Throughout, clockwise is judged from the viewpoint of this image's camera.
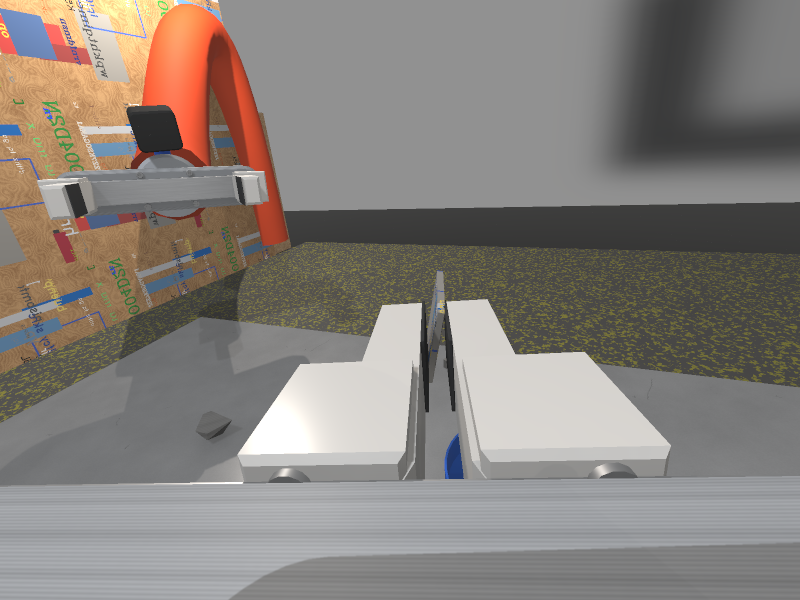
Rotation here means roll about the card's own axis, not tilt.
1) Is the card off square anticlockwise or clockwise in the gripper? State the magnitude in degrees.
Clockwise, 11 degrees
